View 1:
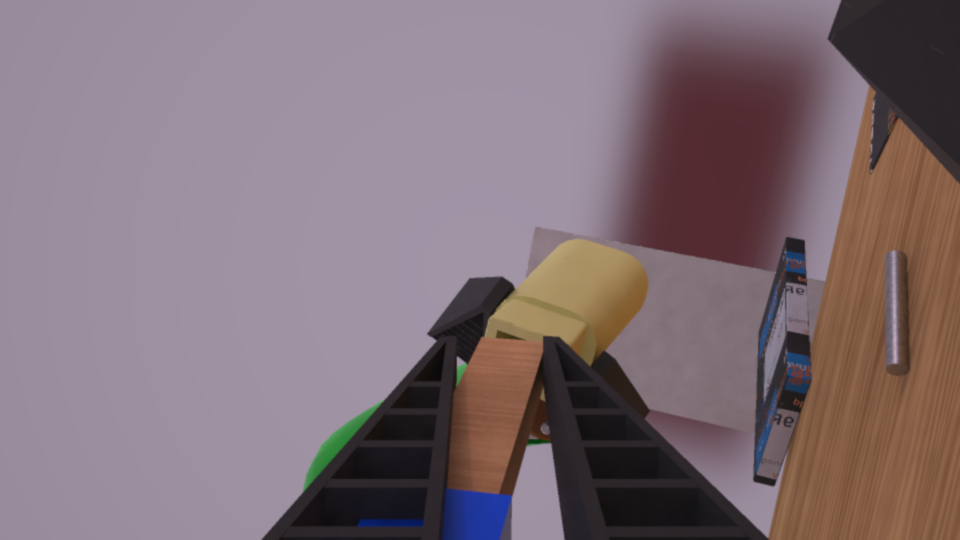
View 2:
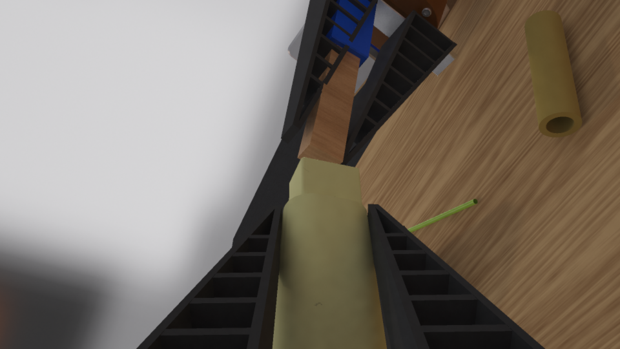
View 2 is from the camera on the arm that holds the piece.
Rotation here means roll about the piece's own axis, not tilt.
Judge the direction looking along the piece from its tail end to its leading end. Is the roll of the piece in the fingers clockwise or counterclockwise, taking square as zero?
clockwise
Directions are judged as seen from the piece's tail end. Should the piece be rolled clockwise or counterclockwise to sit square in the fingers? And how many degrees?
18 deg counterclockwise
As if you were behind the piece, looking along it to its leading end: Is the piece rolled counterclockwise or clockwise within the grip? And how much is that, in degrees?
18 deg clockwise
